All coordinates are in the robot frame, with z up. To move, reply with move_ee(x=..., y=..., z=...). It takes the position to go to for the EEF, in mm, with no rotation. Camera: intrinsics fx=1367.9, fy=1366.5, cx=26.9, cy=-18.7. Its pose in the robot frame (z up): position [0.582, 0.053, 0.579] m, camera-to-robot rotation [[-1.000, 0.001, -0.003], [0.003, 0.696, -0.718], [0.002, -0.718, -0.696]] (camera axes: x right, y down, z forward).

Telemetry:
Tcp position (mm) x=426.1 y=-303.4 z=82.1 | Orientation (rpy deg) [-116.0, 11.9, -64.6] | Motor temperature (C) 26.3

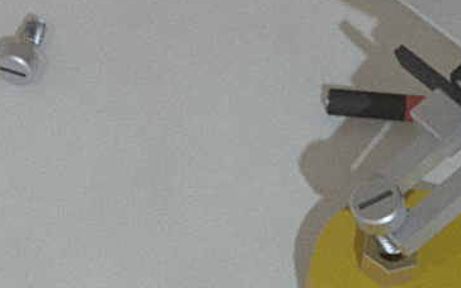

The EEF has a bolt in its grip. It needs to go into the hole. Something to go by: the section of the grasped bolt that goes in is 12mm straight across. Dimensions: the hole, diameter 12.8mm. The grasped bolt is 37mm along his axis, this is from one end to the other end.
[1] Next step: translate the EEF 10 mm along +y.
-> move_ee(x=426.1, y=-293.4, z=82.1)

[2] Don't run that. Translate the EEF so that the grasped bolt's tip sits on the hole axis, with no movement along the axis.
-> move_ee(x=426.3, y=-303.2, z=82.1)
